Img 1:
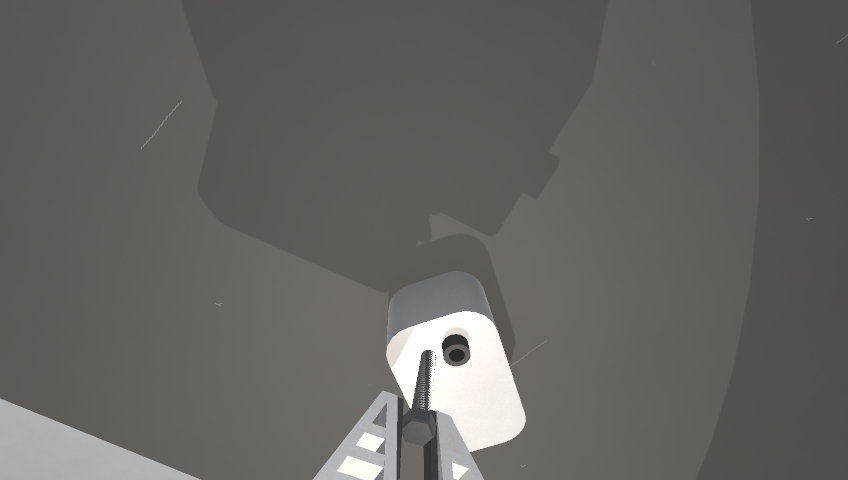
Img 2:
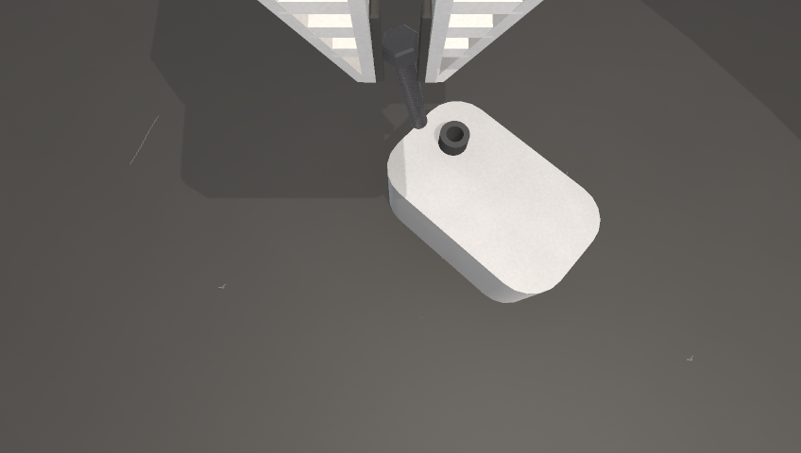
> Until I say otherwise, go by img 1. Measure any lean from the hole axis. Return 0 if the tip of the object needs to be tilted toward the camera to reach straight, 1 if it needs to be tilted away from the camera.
0
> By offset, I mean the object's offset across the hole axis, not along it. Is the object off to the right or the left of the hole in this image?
The left
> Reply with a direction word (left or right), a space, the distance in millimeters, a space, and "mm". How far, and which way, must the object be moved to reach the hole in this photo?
right 9 mm
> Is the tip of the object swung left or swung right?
It's swung right.
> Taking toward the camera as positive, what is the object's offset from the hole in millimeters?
7 mm
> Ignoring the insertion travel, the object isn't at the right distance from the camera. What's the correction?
Move it farther from the camera.
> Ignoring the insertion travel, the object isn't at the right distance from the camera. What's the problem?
It's too close to the camera.
